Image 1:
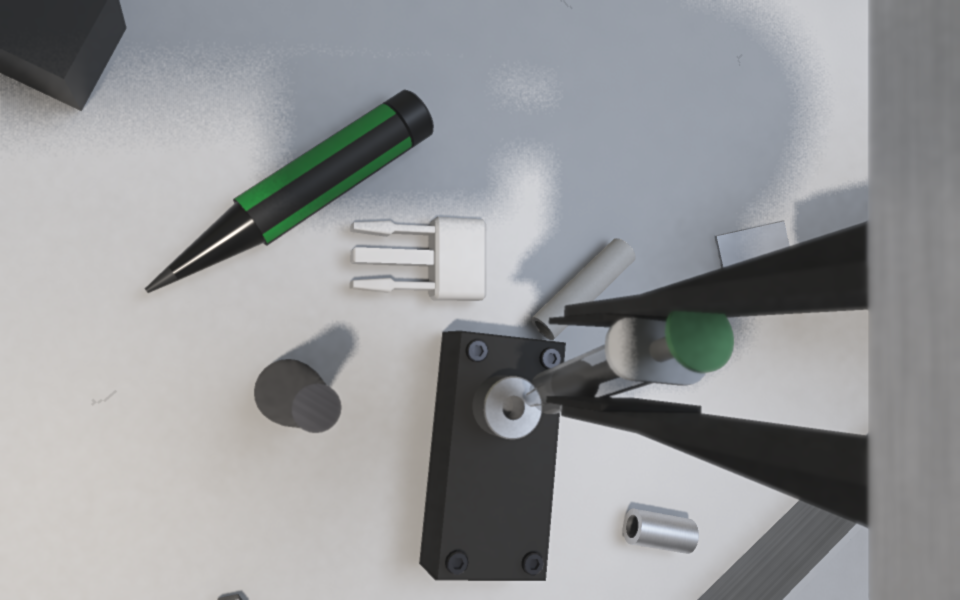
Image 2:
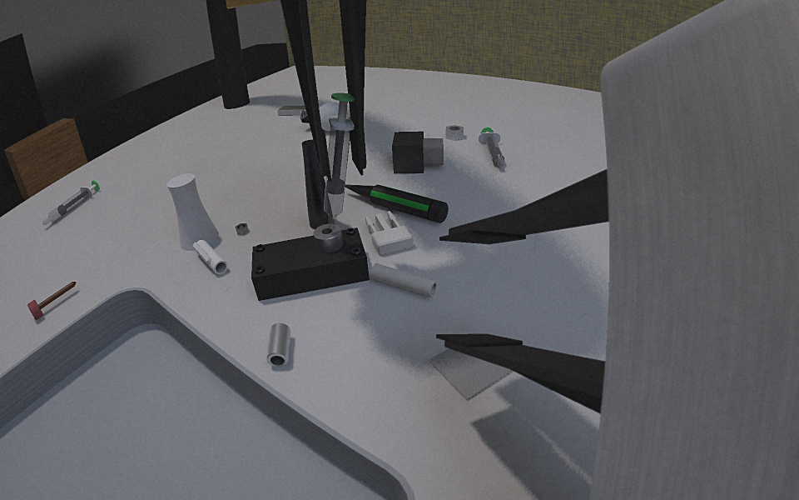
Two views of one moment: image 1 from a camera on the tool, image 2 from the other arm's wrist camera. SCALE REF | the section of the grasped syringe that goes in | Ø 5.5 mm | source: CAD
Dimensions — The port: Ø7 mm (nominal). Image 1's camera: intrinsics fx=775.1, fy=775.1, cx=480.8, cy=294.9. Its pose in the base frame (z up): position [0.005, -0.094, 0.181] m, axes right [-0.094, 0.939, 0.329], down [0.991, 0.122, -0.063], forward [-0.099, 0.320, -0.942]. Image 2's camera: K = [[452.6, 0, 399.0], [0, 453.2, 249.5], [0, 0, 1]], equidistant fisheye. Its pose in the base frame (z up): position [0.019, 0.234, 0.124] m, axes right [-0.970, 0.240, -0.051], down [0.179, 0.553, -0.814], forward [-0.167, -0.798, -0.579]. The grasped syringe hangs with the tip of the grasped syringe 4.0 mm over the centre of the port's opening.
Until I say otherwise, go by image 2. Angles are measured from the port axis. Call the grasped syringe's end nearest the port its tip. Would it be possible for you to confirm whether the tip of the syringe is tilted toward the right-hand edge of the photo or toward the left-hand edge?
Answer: It is tilted toward the left-hand edge.
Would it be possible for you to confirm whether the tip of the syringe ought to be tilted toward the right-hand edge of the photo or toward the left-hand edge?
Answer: It ought to be tilted toward the right-hand edge.
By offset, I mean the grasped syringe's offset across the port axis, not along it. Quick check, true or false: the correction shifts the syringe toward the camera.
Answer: False
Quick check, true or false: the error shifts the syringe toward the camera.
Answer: True
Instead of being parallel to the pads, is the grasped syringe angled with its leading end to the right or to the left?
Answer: left
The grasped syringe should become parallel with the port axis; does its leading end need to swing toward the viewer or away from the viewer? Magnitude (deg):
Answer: away, 1°
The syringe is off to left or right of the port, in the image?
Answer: Right
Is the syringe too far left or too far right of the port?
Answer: right
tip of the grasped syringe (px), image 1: [531, 399]
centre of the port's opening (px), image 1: [513, 407]
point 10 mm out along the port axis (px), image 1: [527, 410]
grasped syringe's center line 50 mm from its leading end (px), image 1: [616, 367]
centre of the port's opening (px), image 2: [327, 231]
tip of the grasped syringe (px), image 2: [331, 227]
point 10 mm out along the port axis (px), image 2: [324, 217]
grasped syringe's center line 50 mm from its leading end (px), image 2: [338, 152]
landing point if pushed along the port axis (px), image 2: [332, 233]
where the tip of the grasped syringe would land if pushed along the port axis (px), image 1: [526, 398]
